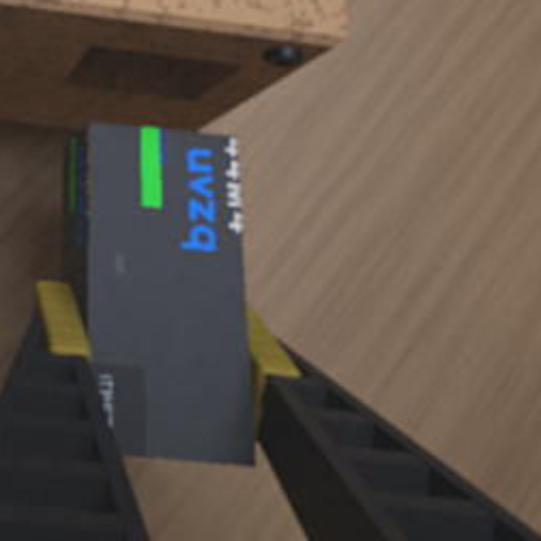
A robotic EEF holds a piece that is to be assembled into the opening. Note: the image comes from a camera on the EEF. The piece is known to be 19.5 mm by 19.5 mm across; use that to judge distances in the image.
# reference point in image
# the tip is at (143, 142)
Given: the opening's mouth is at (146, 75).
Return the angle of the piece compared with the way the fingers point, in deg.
62°

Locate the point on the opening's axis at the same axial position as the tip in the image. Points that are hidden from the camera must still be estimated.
(145, 135)

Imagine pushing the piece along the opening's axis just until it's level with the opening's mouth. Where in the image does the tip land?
(144, 84)

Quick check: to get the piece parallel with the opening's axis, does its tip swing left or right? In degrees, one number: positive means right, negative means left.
2

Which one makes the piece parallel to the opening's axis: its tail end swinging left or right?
Left

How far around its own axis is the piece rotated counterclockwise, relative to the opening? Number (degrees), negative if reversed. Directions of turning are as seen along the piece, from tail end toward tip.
0

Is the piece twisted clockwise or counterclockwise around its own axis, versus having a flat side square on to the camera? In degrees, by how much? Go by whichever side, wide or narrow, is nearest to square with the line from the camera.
Clockwise, 15°

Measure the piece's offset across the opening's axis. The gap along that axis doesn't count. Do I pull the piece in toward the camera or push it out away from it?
Pull it in toward the camera, 4.6 mm.

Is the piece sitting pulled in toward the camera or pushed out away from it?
Pushed out away from the camera, 4.6 mm.
